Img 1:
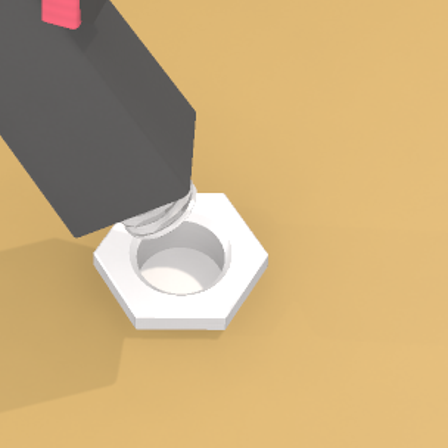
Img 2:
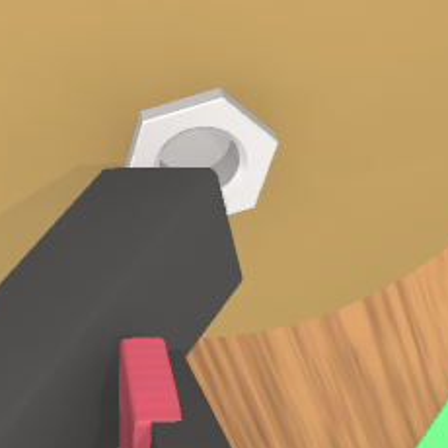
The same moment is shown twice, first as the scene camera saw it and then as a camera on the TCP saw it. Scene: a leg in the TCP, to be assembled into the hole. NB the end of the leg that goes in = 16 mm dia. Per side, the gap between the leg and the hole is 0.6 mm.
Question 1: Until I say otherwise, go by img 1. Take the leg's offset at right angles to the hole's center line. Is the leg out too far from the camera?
Yes

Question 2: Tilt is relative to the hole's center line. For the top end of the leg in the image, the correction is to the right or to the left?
right

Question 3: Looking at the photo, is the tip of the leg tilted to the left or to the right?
To the right.

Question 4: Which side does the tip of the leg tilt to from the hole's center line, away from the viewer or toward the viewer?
toward

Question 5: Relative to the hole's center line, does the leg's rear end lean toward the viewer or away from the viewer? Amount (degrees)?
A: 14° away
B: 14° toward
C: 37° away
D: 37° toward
A
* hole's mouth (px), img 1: [180, 252]
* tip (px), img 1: [163, 210]
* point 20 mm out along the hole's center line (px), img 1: [181, 192]
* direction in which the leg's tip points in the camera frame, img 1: [0.51, 0.69, 0.52]
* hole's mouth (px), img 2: [200, 166]
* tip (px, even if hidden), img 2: [192, 199]
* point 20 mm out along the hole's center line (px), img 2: [217, 224]
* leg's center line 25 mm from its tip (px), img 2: [138, 264]
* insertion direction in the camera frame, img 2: [-0.03, -0.49, 0.87]
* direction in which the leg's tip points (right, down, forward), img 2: [0.51, -0.39, 0.77]
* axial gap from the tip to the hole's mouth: 12 mm
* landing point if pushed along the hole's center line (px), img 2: [183, 165]
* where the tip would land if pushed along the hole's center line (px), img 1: [163, 246]

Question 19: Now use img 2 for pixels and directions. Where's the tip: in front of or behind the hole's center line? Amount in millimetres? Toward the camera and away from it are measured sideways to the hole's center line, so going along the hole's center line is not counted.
1 mm in front

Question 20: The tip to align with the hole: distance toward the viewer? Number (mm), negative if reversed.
-1
